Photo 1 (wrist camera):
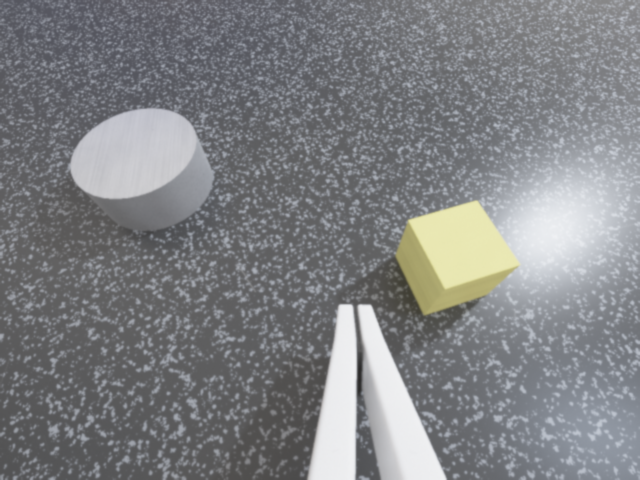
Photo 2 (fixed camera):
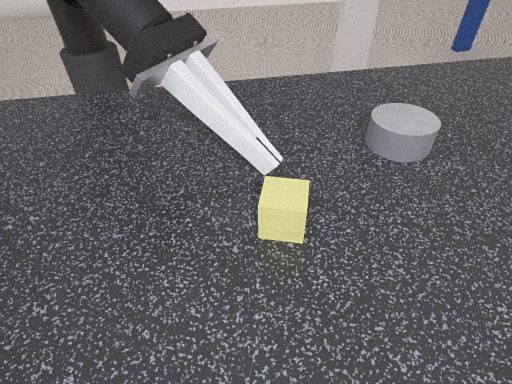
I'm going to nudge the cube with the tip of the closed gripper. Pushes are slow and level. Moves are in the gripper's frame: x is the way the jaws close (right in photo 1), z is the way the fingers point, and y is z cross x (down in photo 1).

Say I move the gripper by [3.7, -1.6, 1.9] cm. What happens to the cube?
It slides along with almost no turn.

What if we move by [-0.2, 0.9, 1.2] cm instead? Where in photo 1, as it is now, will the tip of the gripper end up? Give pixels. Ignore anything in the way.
[346, 326]

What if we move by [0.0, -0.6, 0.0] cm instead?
[354, 313]

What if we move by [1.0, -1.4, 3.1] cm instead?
[370, 266]

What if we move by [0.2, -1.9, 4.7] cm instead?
[352, 246]

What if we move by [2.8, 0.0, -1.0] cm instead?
[423, 339]
